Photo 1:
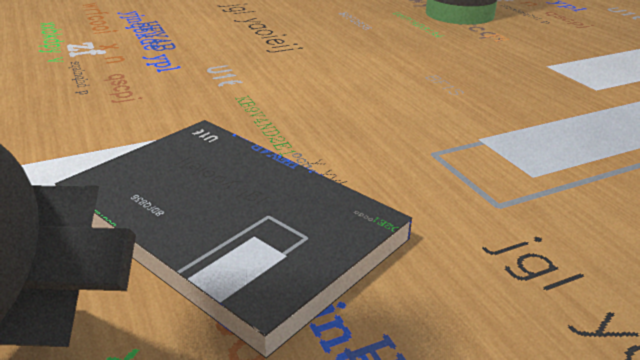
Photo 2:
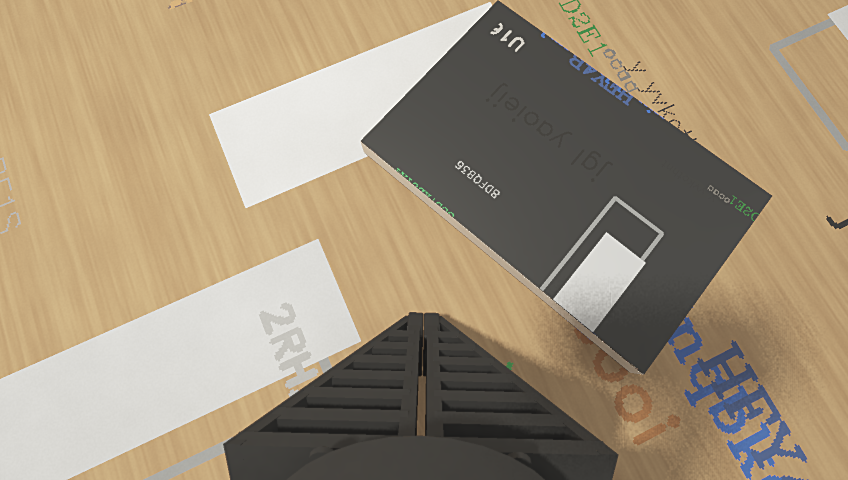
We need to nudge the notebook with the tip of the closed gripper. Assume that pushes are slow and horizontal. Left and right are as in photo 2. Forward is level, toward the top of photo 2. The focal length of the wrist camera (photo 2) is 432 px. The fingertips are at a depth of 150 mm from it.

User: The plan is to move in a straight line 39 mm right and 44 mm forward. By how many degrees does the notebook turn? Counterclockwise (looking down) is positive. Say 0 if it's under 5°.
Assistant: 0
